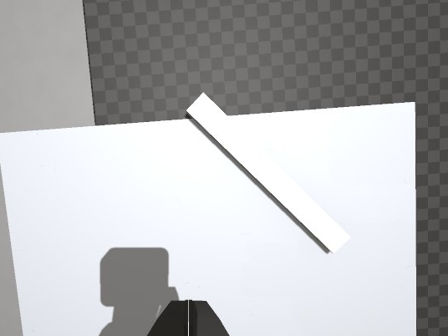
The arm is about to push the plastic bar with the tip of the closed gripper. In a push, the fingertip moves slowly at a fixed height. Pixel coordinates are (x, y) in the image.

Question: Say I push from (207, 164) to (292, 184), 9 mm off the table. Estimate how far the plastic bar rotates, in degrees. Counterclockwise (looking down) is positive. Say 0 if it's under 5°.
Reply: 0

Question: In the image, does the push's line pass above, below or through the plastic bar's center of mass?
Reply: Through it

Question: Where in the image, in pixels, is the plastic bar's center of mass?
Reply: (267, 174)

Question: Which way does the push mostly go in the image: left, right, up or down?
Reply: right
